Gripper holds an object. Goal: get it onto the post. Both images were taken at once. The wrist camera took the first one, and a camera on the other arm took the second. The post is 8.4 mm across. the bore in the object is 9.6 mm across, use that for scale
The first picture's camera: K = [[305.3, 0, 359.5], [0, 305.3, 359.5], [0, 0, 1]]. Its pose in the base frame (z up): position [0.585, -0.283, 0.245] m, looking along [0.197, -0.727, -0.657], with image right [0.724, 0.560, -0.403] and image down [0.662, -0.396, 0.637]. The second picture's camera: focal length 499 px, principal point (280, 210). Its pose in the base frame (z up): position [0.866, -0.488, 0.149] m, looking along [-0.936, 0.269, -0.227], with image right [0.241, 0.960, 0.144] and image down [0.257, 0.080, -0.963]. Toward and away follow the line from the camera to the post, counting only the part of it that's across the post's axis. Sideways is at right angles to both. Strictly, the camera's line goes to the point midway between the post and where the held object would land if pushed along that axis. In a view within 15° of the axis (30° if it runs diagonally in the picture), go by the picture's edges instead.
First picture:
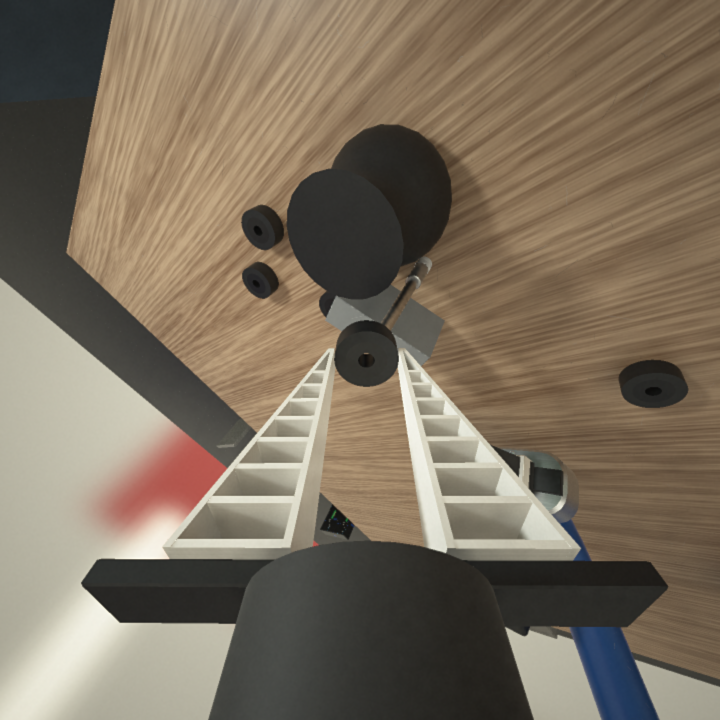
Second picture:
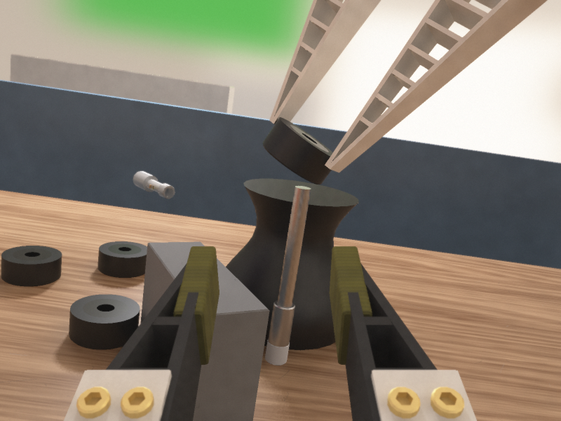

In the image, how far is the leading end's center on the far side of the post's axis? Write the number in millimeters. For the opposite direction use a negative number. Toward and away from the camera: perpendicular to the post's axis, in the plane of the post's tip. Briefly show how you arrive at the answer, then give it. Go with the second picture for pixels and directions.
The second picture: leading end at (291, 164), post at (303, 187)
The first picture: leading end at (366, 347), post at (382, 332)
Let g be the gap along the axis, d the offset away from the second picture's camera, and s the offset to the right in the second picture
s ≈ -7.7 mm
In the second picture it looks 11.1 mm out along the axis: 0.98 g + 0.18 d = 11.1
In the first picture it looks -3.6 mm across the axis (right is positive): -0.83 d + 0.55 s = -3.6
Solving: g = 11.5 mm, d = -0.8 mm
So: -0.8
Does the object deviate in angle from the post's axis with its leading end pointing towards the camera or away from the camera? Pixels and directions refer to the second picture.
Away
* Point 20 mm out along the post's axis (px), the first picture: (370, 352)
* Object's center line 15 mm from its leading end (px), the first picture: (366, 359)
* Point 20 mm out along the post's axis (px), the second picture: (309, 149)
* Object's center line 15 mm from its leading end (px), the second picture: (308, 140)
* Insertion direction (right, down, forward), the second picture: [-0.14, 0.96, 0.23]
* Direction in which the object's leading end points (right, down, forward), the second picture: [-0.56, 0.79, 0.24]
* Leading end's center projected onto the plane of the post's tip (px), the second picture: (288, 185)
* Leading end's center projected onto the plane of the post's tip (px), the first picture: (373, 336)
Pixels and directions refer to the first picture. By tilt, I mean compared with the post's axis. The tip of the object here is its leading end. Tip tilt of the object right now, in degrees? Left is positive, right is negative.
+15°
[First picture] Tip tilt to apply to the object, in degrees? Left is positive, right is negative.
-15°
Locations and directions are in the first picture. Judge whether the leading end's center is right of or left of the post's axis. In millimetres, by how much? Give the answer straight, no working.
Left, 3.5 mm
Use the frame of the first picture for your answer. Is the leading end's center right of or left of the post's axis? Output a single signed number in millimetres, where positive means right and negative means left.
-3.5
